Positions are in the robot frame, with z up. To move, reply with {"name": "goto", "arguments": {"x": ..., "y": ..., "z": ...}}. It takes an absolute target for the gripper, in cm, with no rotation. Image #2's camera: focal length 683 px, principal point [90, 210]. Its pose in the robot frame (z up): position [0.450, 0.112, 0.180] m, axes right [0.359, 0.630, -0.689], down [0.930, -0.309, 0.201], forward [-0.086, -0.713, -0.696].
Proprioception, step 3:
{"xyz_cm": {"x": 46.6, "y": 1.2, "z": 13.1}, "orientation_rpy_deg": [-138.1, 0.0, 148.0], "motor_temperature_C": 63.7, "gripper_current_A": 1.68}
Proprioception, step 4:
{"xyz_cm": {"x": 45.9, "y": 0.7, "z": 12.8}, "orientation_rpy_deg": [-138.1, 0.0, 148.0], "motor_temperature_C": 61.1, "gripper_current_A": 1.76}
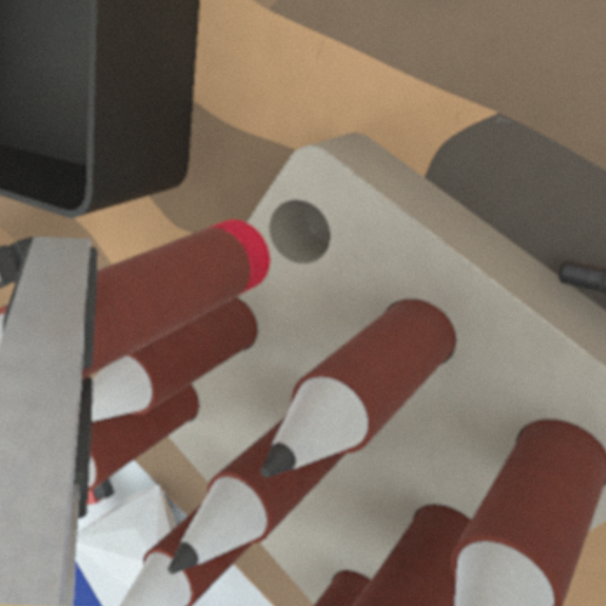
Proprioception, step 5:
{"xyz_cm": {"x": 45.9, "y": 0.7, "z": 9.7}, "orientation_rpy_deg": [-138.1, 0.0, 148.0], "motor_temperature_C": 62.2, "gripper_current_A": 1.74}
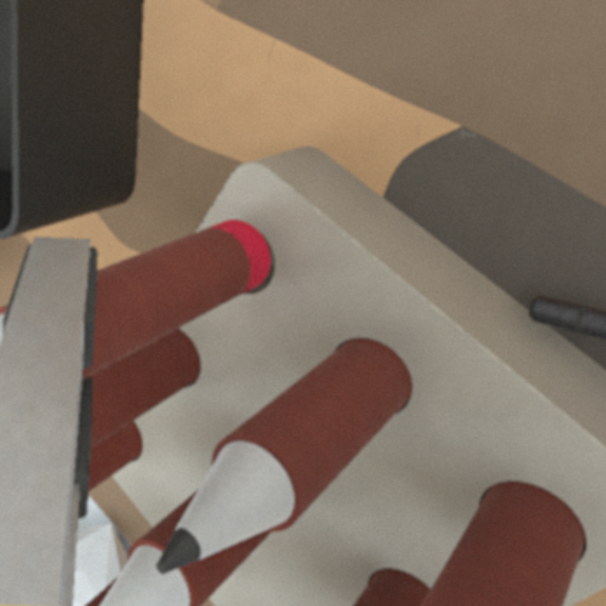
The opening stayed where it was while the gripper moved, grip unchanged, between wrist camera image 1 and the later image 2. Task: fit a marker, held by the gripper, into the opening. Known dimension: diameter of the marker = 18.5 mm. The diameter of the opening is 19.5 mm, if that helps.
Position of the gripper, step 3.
{"x": 46.6, "y": 1.2, "z": 13.1}
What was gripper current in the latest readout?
1.74 A
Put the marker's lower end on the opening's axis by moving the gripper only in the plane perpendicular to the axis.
{"name": "goto", "arguments": {"x": 46.1, "y": 0.5, "z": 9.7}}
